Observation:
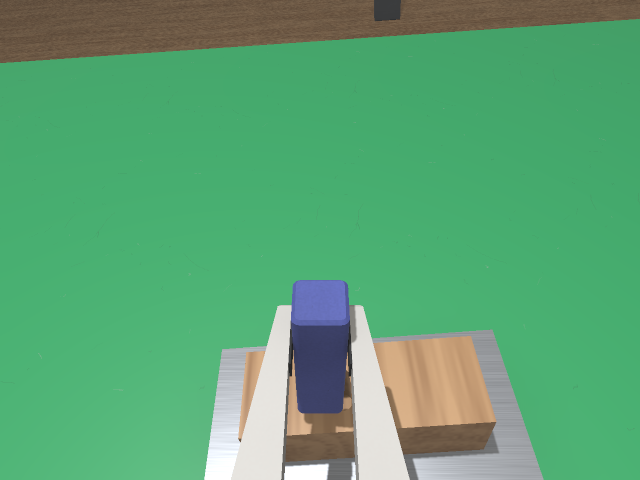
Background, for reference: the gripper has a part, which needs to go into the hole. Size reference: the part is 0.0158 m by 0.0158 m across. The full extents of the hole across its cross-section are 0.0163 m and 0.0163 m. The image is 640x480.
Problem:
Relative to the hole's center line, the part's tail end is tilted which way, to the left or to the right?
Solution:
Right
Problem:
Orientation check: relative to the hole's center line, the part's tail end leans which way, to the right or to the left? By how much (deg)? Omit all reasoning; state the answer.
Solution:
5° right
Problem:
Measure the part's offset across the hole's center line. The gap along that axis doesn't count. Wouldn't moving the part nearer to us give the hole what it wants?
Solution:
No
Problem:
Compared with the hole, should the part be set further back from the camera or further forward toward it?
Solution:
Further back
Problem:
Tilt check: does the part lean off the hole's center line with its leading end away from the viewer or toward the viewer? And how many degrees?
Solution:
1° toward
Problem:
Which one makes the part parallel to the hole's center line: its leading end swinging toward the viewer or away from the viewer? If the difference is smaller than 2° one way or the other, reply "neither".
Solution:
neither
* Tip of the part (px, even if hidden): x=320, y=393
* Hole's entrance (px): x=328, y=390
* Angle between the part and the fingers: 90°
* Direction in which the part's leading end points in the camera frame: [0.00, 0.71, 0.71]
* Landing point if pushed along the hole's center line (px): x=321, y=401
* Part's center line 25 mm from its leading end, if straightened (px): x=313, y=357
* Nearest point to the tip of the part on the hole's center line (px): x=327, y=382
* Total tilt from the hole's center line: 5°
